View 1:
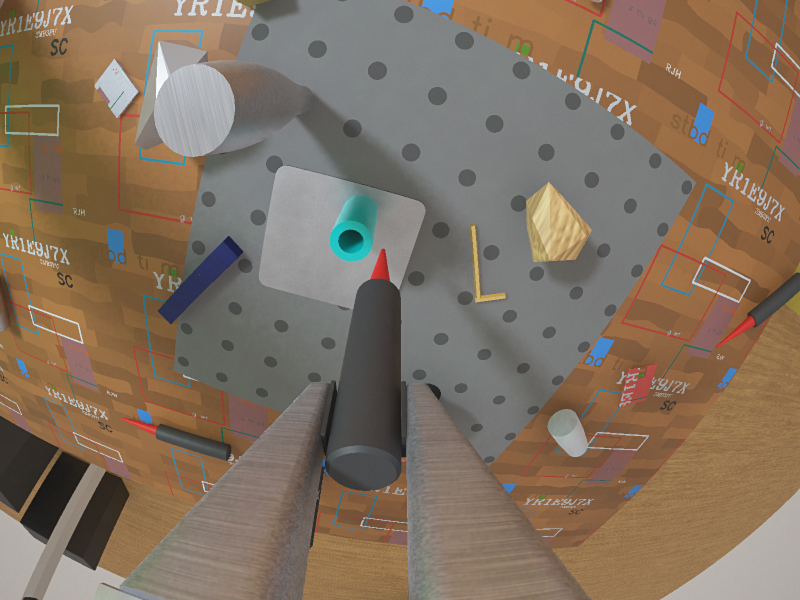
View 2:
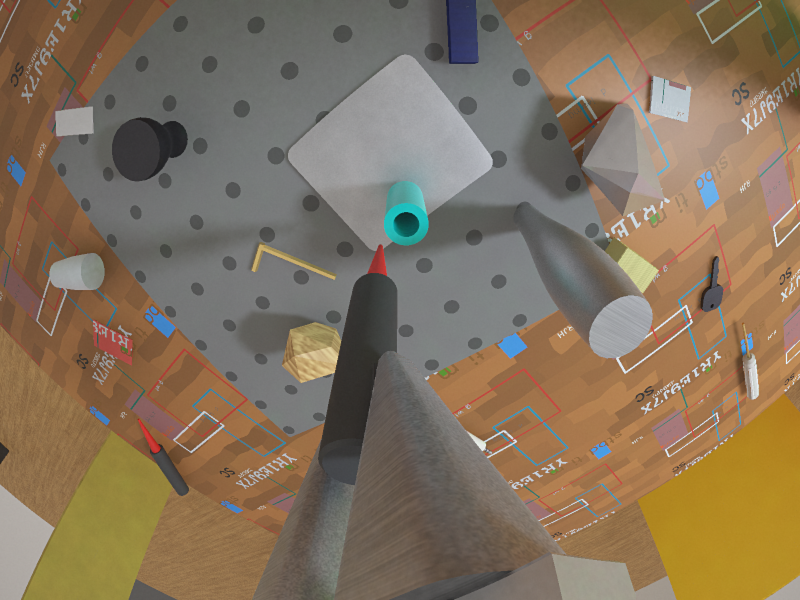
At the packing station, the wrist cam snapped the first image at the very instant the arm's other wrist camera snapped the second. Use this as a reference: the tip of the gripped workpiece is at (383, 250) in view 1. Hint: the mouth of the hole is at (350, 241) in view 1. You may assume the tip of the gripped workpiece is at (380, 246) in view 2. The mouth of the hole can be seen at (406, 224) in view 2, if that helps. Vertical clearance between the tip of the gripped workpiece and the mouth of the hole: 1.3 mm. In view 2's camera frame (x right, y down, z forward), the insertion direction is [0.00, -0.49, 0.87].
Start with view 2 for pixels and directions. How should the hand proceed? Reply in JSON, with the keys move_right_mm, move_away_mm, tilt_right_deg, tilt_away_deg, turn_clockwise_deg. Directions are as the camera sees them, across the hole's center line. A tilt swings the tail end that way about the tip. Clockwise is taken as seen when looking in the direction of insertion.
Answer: {"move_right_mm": 11.3, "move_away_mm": -10.7, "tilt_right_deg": 0, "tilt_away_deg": 0, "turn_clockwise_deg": 0}
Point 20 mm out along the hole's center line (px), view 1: (345, 258)
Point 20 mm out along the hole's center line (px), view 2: (406, 240)
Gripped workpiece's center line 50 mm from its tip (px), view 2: (374, 299)
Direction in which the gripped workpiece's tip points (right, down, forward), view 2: [0.00, -0.49, 0.87]
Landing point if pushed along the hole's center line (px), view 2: (380, 245)
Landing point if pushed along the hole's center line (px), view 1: (383, 249)
